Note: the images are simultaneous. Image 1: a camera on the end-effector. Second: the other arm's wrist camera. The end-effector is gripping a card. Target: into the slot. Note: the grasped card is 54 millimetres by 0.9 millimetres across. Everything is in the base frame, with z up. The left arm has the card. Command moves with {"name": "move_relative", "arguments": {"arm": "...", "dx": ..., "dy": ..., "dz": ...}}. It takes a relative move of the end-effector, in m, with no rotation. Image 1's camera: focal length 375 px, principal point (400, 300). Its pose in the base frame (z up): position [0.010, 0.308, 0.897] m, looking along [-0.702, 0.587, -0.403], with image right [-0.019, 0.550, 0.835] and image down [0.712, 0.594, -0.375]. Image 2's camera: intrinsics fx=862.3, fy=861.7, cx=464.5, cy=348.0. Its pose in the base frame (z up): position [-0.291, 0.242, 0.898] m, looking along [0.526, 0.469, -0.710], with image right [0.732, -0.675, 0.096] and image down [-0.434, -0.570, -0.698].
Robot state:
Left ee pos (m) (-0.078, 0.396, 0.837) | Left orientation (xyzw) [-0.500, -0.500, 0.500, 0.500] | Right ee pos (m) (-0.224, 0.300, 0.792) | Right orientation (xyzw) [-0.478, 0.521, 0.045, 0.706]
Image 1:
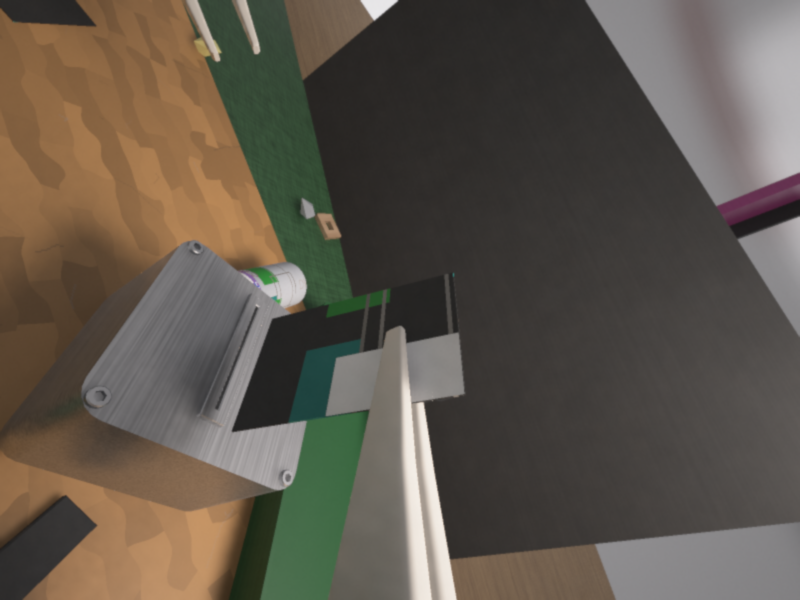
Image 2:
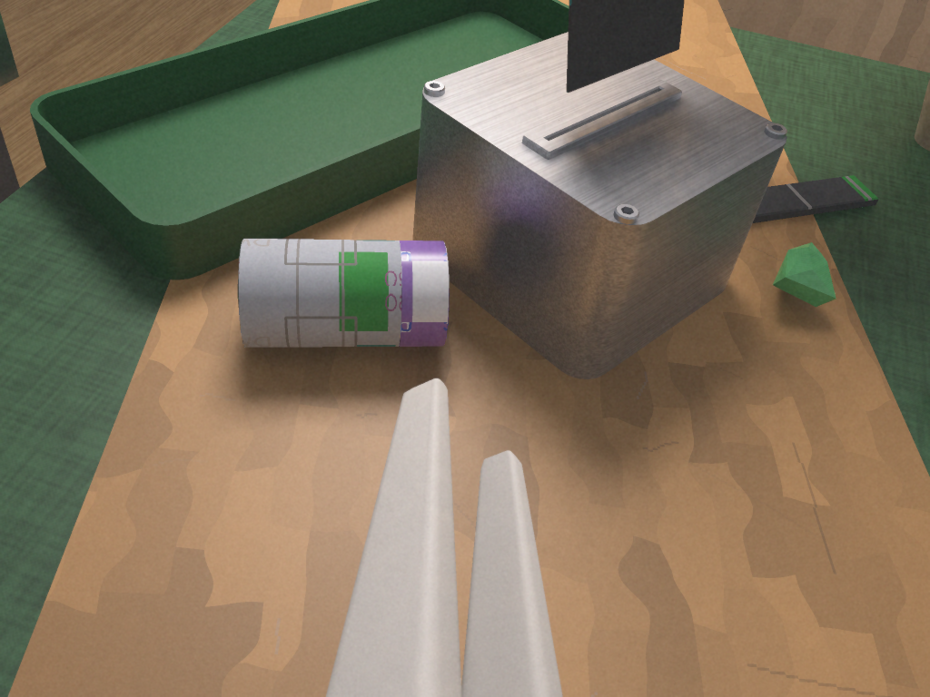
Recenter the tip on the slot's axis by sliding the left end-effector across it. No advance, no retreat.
{"name": "move_relative", "arguments": {"arm": "left", "dx": -0.010, "dy": -0.004, "dz": 0.000}}
